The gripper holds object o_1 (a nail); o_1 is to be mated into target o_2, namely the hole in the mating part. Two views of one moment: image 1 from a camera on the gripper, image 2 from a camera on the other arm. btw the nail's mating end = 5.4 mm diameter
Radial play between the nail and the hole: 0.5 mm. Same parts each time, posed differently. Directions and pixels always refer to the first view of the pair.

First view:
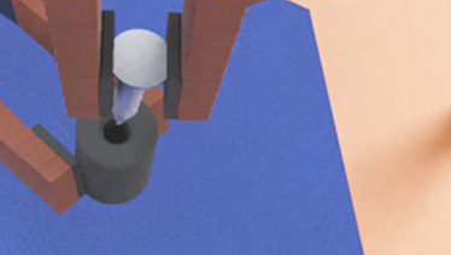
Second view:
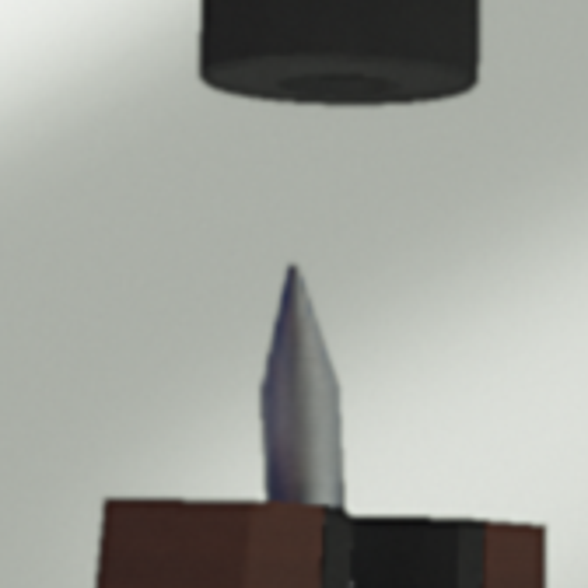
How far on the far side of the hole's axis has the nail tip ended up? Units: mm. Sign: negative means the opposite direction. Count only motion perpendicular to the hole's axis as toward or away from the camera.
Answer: -3.8
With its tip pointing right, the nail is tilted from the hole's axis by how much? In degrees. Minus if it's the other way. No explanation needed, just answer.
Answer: -5
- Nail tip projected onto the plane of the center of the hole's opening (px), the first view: (115, 145)

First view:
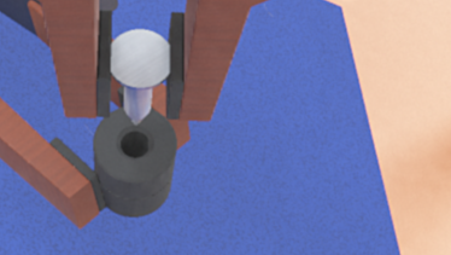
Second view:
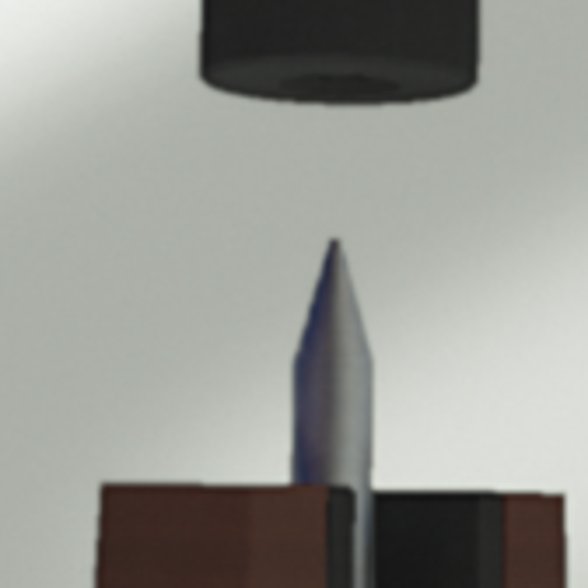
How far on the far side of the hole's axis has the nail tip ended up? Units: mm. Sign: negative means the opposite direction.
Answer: 0.0
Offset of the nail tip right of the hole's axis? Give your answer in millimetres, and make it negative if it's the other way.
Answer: 0.0
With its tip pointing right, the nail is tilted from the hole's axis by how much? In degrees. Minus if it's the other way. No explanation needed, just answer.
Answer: 0
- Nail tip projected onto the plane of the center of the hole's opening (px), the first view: (135, 142)

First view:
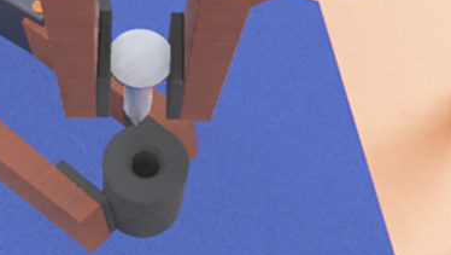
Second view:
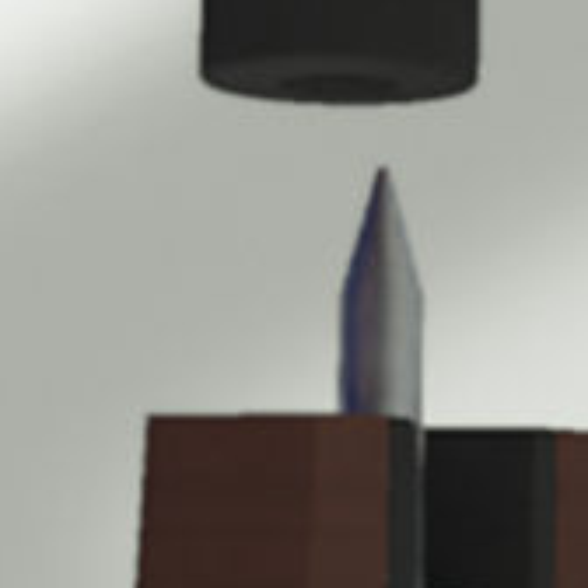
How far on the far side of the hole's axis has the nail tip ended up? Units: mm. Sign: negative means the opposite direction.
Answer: +6.1
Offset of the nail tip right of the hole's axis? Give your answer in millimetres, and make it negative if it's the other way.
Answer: -2.7
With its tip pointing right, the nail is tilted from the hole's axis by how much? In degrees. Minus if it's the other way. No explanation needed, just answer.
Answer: 0
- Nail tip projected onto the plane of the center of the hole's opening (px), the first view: (135, 135)

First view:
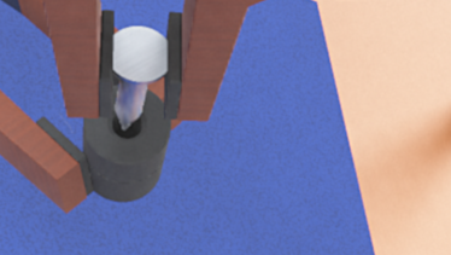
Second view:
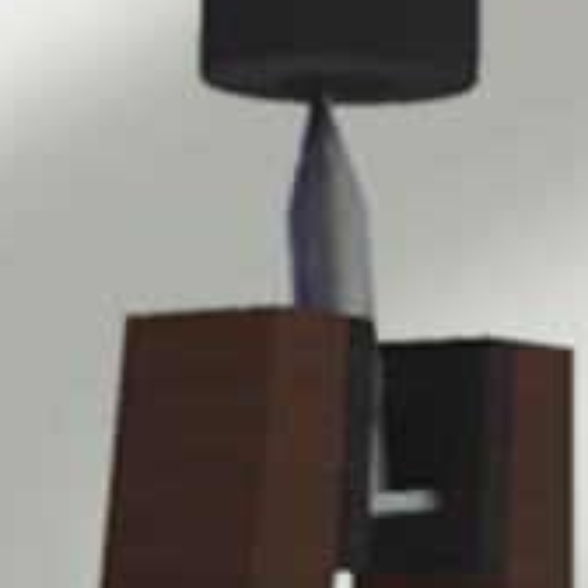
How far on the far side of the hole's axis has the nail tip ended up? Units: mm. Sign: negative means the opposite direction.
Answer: -1.4
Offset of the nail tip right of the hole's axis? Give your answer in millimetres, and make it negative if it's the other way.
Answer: -0.5
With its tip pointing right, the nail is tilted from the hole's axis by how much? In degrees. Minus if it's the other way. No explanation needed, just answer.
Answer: -2
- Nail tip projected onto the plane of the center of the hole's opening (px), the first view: (124, 128)

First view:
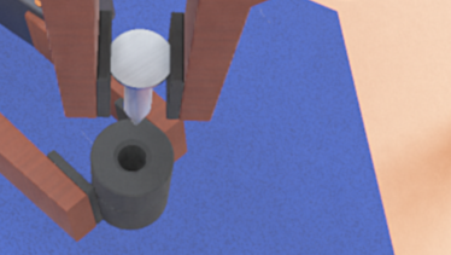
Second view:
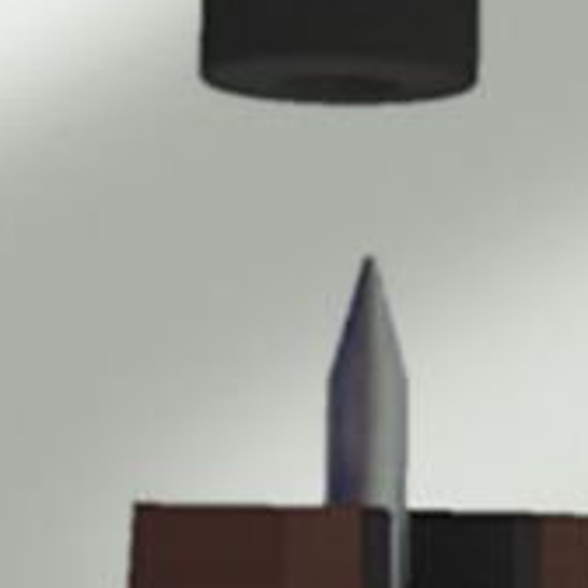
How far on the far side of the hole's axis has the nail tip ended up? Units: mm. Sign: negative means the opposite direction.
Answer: +2.8
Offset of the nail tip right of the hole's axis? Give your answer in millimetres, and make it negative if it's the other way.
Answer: +0.4
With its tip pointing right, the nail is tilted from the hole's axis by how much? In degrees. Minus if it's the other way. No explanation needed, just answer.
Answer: 0
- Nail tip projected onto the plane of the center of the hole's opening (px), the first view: (134, 145)

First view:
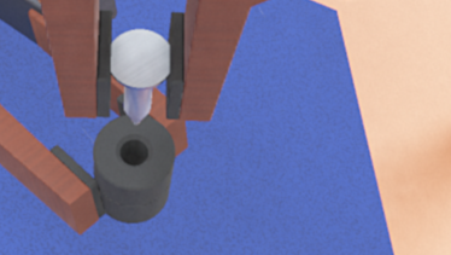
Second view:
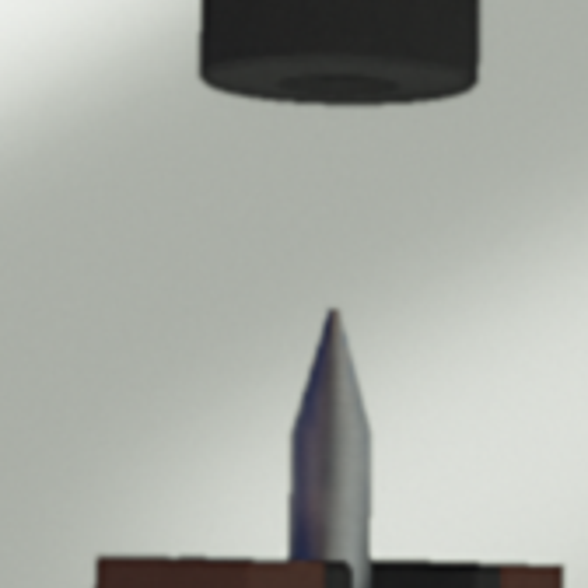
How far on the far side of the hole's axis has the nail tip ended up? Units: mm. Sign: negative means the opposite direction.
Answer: 0.0
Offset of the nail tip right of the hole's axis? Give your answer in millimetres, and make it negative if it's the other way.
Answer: 0.0
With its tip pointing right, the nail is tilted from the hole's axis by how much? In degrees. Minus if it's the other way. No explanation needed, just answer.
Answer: 0
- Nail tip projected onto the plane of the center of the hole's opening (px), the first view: (134, 151)
